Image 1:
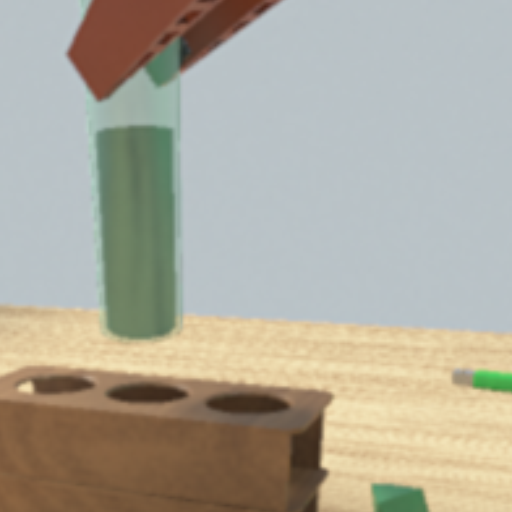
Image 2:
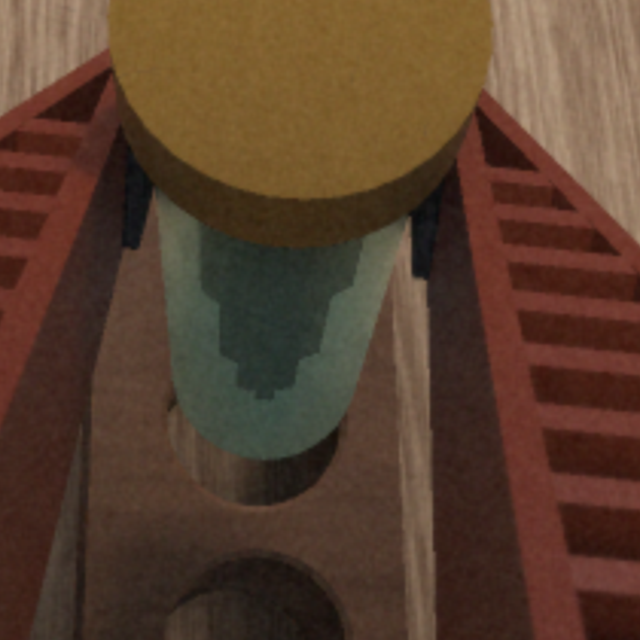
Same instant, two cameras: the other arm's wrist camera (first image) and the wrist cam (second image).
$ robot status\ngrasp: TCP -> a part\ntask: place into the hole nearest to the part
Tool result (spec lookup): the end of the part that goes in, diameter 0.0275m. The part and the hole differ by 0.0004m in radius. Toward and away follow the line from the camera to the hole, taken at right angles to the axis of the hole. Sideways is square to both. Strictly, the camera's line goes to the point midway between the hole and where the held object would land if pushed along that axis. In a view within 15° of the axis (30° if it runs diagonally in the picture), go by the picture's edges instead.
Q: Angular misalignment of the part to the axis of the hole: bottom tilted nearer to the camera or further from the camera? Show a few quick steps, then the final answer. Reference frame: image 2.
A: Bottom at (264,369)
50 mm back along its center line: (276,257)
If it were straight, that would be at (332,242)
The difference has a component of 38.6 px nearer to the camera
At about 7.52 px/mm, that's 38.6 / 7.52 = 5.1 mm
Its rear end leans asin(5.1 / 50) = 6° that way, so its bottom points further from the camera
Answer: further

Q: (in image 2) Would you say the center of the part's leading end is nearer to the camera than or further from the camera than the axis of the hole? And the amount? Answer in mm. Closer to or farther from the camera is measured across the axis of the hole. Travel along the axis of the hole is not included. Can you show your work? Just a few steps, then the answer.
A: Image 2: bottom at (264,369), hole at (255,417)
Image 1: bottom at (141,331), hole at (148,392)
Let g be the gap along the axis, d the offset away from image 2's camera, and s the offset to the right in image 2
s ≈ -2.4 mm
In image 2 it looks 6.8 mm out along the axis: 0.32 g + 0.95 d + 0.01 s = 6.8
In image 1 it looks 20.1 mm out along the axis: 0.97 g + 0.2 d + 0.15 s = 20.1
Solving: g = 21.1 mm, d = 0.1 mm
Answer: further, 0.1 mm

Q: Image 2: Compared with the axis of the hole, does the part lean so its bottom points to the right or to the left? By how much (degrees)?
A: right, 6°
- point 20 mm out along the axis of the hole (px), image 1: (147,333)
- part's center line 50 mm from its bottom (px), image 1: (135,171)
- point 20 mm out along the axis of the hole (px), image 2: (277,380)
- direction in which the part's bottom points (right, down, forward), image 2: [-0.07, 0.39, 0.92]
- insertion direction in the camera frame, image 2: [-0.20, 0.43, 0.88]
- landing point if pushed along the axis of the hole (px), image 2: (242,409)
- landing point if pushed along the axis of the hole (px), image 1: (142,393)
